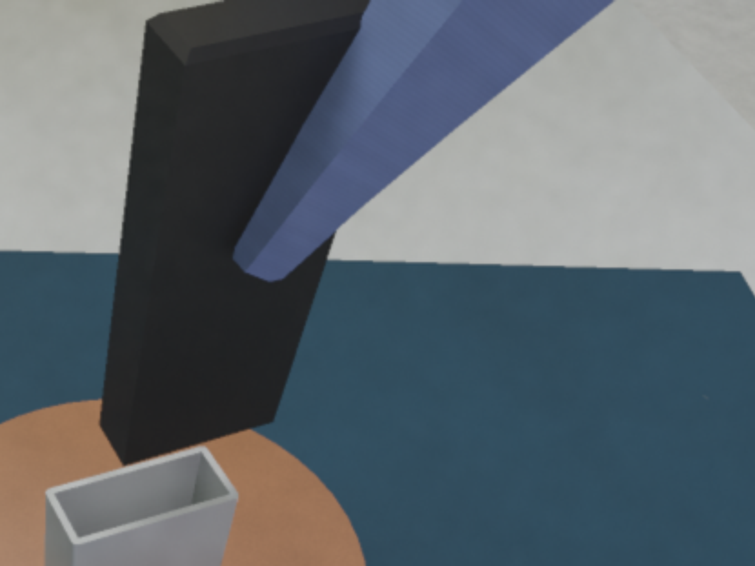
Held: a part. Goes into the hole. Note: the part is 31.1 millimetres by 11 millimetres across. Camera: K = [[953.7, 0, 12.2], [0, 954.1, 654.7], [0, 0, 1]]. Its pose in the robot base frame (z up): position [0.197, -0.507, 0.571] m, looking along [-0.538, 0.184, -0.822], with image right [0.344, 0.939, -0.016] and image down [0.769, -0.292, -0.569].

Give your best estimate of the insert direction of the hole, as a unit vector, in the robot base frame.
[0.00, 0.00, -1.00]
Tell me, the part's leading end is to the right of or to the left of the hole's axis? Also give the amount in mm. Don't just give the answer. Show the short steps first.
Tip at [185, 428], hole at [141, 493]
Gap along the axis ≈ 14.5 mm
Pushed straight in, it lands at [175, 483]
Its miss has a component of 31.8 px to the right
Scale that way ≈ 5.01 px/mm
Offset = 31.8 / 5.01 = 6.3 mm
Answer: right, 6.3 mm
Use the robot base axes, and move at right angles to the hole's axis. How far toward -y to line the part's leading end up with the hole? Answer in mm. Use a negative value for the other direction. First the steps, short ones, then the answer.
Move to the right ≈ -6.3 mm, along [0.52, 0.85, 0.00]
Move further from the camera ≈ -4.1 mm, along [-0.85, 0.52, 0.00]
y: -6.3 × 0.85 + -4.1 × 0.52 = -7.5 mm
Answer: 7.5
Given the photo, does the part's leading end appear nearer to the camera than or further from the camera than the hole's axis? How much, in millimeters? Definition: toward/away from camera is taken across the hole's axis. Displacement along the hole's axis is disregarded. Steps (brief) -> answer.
Tip at [185, 428], hole at [141, 493]
Gap along the axis ≈ 14.5 mm
Pushed straight in, it lands at [175, 483]
Its miss has a component of 14.8 px further from the camera
Scale that way ≈ 3.58 px/mm
Offset = 14.8 / 3.58 = 4.1 mm
Answer: further, 4.1 mm
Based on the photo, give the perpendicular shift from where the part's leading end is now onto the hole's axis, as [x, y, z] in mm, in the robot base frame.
[0.2, -7.6, 0.0]
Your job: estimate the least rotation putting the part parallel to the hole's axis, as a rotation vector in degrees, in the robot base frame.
[0, -4, 0]
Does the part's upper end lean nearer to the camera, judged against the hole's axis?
yes
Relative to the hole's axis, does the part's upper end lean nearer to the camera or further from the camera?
nearer
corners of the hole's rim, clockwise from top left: [53, 493], [201, 451], [230, 494], [78, 538]
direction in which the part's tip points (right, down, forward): [-0.01, 0.51, 0.86]
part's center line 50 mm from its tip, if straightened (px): [230, 167]
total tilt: 4 degrees
